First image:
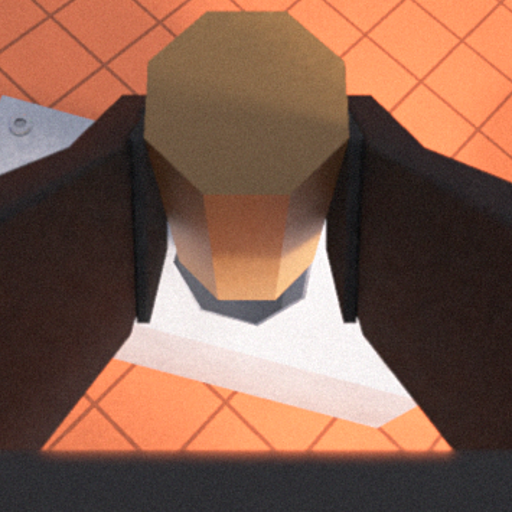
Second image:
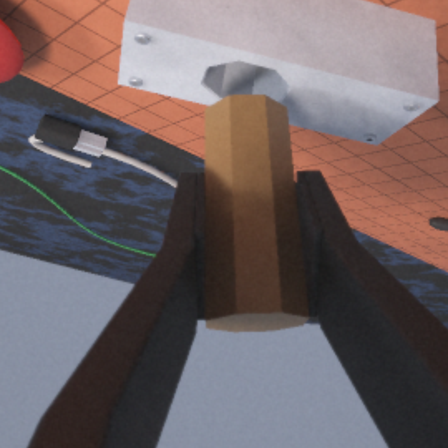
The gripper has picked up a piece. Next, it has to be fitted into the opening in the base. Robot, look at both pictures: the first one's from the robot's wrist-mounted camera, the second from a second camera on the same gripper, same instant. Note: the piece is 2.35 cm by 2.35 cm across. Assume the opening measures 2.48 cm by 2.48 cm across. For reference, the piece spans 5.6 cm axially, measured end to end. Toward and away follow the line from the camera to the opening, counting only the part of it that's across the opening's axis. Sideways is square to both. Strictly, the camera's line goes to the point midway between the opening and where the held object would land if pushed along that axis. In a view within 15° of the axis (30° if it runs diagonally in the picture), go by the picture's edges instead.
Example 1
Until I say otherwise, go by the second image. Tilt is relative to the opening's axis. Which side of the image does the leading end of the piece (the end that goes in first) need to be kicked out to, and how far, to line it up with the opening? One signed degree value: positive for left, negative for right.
-9.5°
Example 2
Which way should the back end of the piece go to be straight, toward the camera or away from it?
Away from the camera, by 5.6°.
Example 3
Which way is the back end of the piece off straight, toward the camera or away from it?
Toward the camera, by 5.6°.
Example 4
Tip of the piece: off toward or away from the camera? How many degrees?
Away, 5.6°
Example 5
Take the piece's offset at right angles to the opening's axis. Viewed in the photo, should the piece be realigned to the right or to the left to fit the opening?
Left
